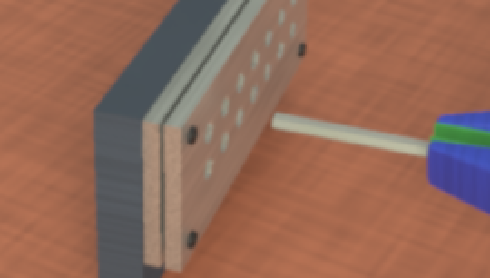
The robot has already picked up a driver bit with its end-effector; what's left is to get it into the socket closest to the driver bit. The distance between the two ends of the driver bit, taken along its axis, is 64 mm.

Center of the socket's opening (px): [239, 116]
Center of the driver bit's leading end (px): [274, 120]
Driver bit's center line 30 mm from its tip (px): [386, 142]
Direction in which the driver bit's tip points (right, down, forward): [-0.97, -0.15, 0.18]
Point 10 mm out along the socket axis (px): [276, 123]
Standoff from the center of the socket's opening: 9.7 mm
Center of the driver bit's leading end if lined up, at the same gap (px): [275, 123]
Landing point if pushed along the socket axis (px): [238, 113]
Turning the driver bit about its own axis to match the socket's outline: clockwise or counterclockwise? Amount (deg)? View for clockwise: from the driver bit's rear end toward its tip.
Can't tell exactly from this view: probably between 32° clockwise and 16° counterclockwise. I'd look again from closer, or from another side.
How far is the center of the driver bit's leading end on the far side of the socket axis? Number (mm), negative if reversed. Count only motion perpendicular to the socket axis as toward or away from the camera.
-2.2
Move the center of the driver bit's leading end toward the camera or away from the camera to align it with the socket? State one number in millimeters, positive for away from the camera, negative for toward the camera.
2.2
